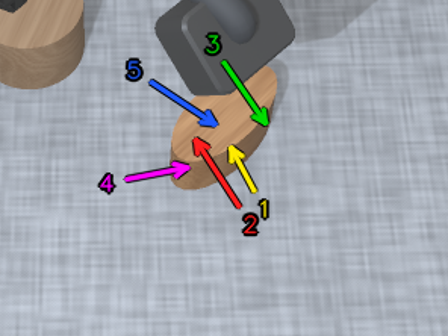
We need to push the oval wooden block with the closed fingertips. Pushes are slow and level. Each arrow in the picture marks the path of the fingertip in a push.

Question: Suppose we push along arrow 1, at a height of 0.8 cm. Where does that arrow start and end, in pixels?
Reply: From [254, 190] to [231, 148]

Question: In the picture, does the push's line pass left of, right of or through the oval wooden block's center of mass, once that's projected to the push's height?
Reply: Through it

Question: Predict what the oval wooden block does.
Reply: It slides along with almost no turn.
